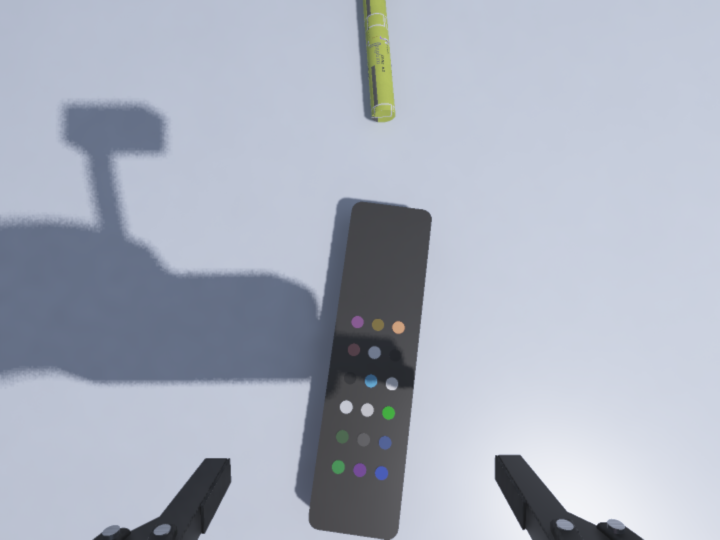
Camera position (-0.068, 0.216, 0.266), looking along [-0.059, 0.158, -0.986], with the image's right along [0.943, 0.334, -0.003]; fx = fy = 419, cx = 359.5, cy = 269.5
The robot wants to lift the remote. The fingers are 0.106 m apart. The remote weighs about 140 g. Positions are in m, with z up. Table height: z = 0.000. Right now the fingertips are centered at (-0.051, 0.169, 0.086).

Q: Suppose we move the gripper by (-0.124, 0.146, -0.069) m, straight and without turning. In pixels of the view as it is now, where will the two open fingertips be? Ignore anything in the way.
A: (172, 138) and (338, 136)

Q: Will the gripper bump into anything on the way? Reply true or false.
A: false
